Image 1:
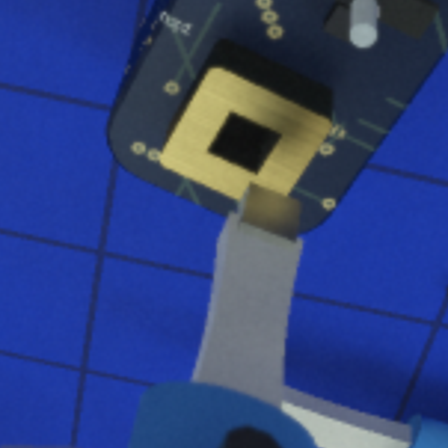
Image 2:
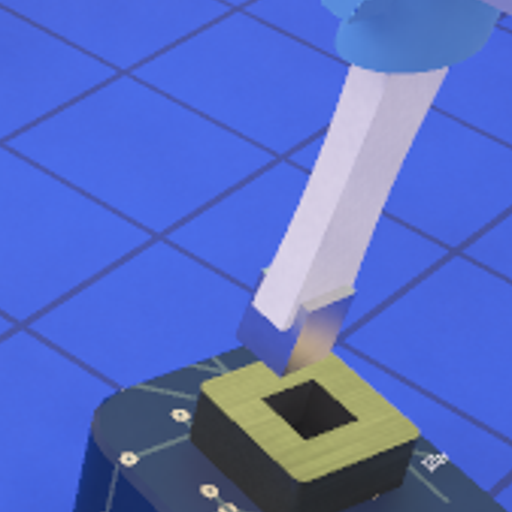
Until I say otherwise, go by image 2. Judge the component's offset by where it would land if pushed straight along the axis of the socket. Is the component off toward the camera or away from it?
toward

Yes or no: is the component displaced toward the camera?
Yes

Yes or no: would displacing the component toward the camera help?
No

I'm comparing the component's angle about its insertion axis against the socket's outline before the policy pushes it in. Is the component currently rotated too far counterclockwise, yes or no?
Yes.

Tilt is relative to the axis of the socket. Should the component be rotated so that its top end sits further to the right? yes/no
no

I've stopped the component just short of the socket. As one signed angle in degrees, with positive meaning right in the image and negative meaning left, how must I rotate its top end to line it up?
-5.8°

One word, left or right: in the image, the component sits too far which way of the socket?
left
